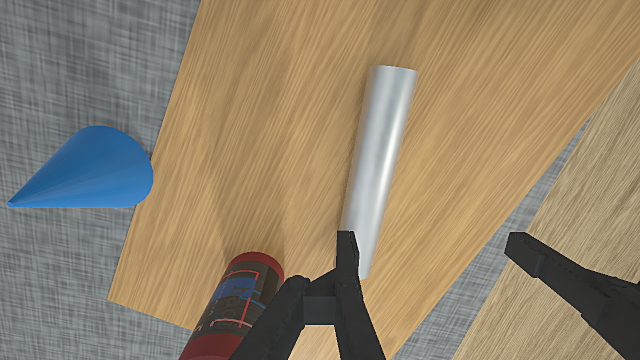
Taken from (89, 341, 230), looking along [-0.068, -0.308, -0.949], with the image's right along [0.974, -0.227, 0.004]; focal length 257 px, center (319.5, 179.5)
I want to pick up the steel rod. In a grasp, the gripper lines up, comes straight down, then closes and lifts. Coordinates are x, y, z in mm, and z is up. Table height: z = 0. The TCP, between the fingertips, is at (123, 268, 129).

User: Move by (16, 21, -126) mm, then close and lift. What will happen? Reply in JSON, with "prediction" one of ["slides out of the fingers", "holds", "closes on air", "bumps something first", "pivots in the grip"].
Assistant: {"prediction": "pivots in the grip"}
